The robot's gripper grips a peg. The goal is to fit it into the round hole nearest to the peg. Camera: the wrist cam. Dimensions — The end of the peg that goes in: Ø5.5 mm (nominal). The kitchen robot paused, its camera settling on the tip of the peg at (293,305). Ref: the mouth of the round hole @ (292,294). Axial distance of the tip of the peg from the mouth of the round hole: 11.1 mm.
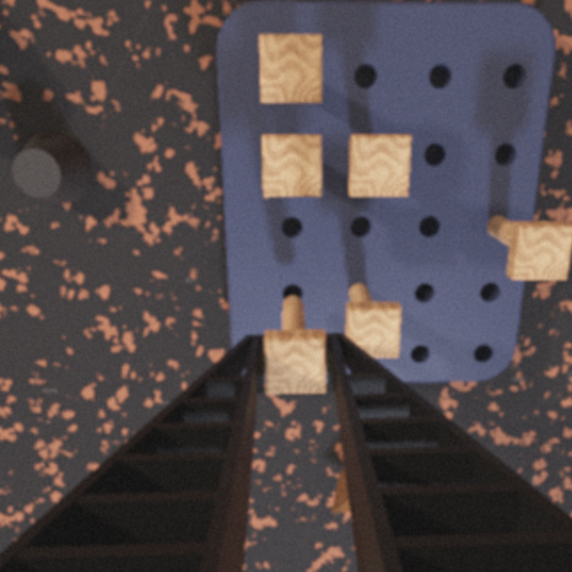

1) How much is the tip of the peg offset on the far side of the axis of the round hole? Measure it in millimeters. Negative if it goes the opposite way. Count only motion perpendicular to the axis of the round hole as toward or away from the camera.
0
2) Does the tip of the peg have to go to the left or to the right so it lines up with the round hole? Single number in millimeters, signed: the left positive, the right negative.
0
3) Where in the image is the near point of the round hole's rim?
(292,284)
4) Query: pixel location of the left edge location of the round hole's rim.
(282,294)
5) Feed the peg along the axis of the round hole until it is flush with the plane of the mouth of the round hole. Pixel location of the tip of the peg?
(292,294)
